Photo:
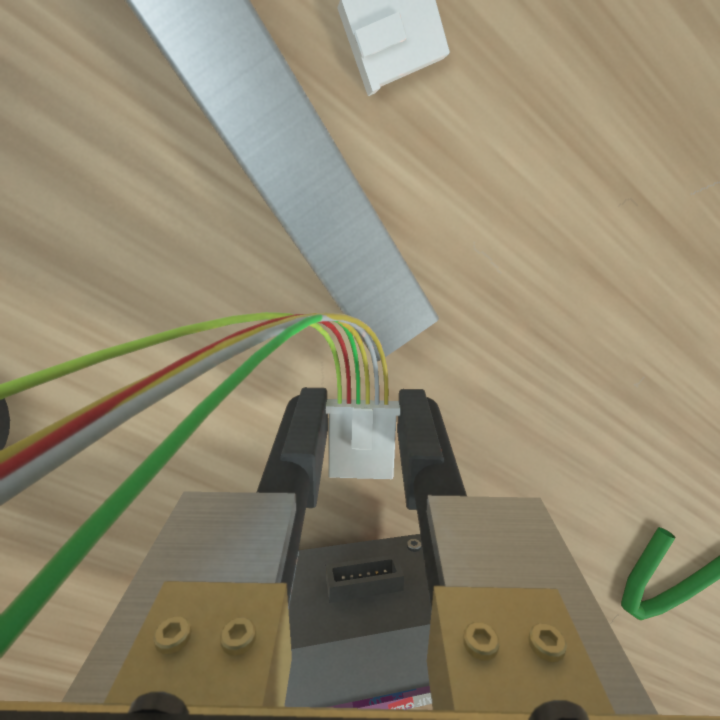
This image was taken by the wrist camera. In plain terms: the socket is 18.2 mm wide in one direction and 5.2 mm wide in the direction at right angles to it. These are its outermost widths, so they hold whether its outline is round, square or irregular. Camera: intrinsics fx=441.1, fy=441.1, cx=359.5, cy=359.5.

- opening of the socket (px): (364, 570)
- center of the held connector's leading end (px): (360, 474)
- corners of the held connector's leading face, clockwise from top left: (329, 468), (392, 470), (393, 479), (328, 477)
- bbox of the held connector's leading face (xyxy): [328, 468, 393, 479]
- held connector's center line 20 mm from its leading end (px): (362, 408)
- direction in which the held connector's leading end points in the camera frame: [-0.03, 0.96, 0.28]
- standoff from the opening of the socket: 29 mm
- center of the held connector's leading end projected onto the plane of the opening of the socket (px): (360, 555)

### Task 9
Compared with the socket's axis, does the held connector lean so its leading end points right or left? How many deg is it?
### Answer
left, 1°

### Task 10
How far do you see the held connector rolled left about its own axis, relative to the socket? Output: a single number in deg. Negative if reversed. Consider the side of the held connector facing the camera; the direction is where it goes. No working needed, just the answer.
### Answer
12

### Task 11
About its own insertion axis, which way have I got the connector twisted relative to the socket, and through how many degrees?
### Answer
Clockwise, through 12 degrees.

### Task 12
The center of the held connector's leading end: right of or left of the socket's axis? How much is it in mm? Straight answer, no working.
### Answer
left, 1 mm

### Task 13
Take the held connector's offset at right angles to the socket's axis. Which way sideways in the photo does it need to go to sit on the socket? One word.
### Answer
right

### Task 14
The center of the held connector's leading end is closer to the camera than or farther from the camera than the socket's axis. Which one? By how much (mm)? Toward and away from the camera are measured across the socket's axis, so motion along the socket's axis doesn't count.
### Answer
farther, 6 mm

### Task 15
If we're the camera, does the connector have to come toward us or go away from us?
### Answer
toward us
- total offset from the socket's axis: 6 mm
